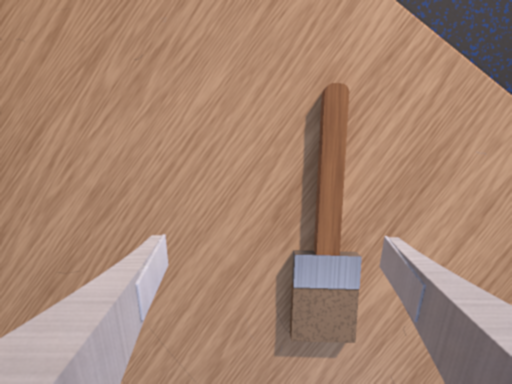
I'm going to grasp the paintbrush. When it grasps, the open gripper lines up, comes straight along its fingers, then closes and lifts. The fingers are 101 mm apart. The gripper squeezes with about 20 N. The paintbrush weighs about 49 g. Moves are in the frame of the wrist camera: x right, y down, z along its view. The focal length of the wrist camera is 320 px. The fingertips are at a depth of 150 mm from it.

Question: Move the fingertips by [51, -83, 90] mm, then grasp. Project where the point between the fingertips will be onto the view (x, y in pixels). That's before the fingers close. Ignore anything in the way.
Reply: [335, 118]

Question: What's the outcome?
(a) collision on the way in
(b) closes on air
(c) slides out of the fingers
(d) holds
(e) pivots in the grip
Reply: d
